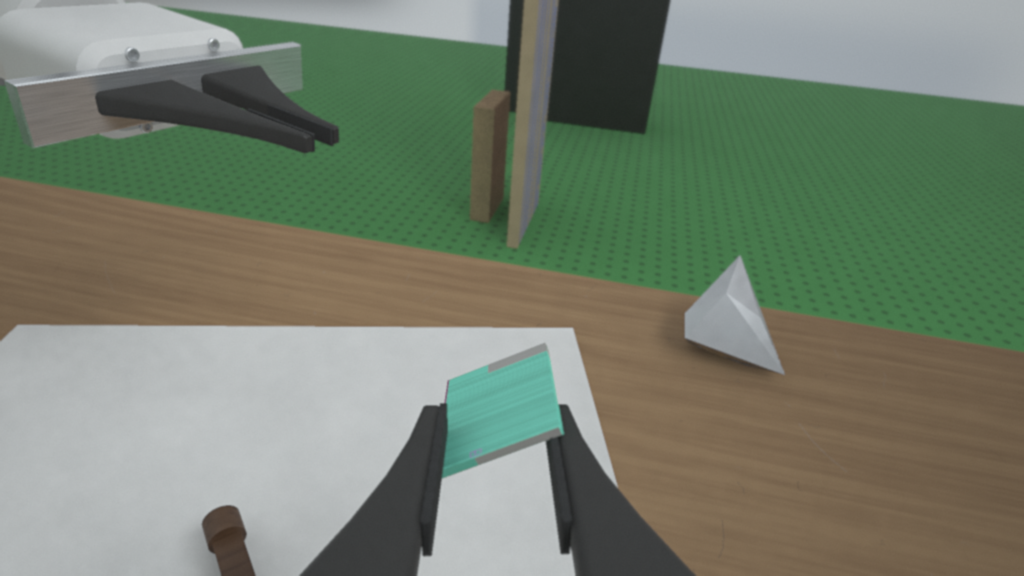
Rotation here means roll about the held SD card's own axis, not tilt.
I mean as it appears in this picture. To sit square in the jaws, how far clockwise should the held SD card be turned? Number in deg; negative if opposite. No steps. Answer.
+23
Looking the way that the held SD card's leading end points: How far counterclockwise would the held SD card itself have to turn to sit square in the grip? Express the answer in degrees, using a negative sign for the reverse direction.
-23
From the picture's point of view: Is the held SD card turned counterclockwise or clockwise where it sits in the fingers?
counterclockwise
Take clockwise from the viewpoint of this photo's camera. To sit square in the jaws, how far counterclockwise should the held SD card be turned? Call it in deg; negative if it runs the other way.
-23
